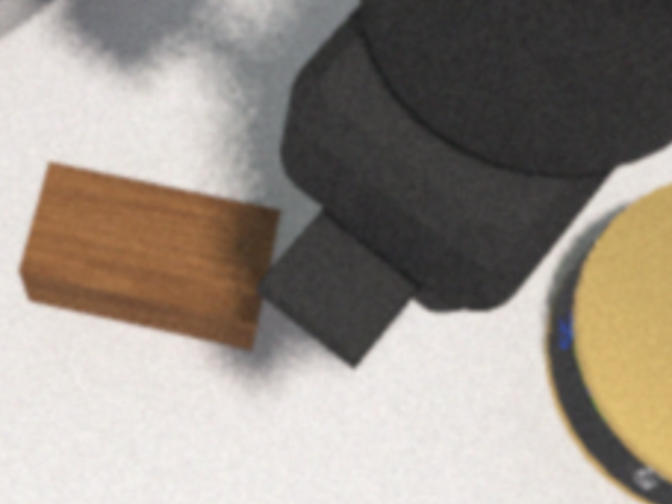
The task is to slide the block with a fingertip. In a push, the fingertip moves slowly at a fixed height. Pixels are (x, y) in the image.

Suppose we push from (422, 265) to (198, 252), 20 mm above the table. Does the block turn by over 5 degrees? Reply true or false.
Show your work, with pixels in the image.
In the image, it goes mostly left.
The center of mass is at (151, 257). Projected to the push's height, it's at (151, 250).
The push's line passes through the center of mass.
Pushing left, through the center of mass, slides it with almost no turn.
Answer: false
